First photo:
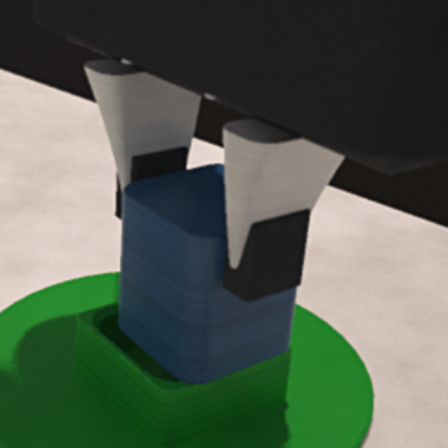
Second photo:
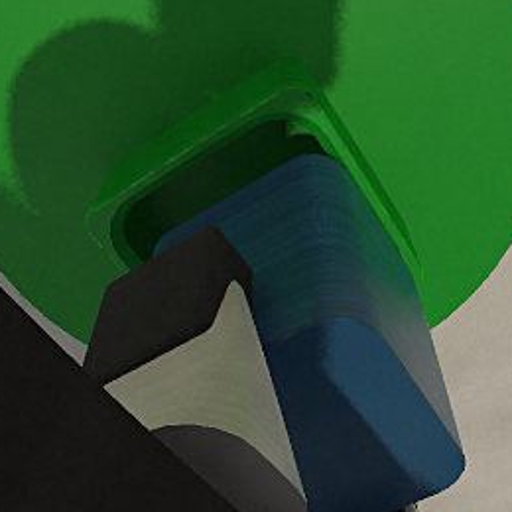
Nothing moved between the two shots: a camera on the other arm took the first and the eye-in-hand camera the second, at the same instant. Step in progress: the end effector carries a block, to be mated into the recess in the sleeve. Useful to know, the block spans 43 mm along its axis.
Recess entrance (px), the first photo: x=183, y=329
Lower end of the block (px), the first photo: x=202, y=334
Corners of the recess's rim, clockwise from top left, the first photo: x=89, y=316, x=195, y=284, x=280, y=342, x=168, y=383
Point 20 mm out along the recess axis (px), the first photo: x=187, y=267
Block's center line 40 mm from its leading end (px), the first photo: x=213, y=206
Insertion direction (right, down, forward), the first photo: [-0.04, 0.91, 0.42]
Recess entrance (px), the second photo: x=258, y=252
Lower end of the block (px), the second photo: x=287, y=273
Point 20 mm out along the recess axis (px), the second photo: x=259, y=320
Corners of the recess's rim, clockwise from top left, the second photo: x=104, y=226, x=293, y=107, x=404, y=278, x=230, y=367
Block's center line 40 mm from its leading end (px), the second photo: x=296, y=443
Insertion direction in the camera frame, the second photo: [0.00, -0.58, 0.81]
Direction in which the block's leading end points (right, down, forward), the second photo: [0.01, -0.60, 0.80]
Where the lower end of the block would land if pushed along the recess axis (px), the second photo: x=287, y=271
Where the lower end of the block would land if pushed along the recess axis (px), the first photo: x=202, y=337
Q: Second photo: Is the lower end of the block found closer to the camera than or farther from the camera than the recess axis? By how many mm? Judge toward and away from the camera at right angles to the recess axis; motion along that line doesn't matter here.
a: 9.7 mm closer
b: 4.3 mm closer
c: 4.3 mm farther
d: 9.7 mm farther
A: c
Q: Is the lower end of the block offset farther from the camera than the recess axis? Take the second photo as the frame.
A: Yes
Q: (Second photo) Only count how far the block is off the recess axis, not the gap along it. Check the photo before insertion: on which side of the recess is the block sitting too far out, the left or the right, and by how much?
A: The right, 5.1 mm
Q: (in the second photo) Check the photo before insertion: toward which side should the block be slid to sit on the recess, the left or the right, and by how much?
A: The left, 5.1 mm
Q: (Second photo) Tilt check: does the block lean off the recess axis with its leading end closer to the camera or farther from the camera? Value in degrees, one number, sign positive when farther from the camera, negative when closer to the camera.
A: -1
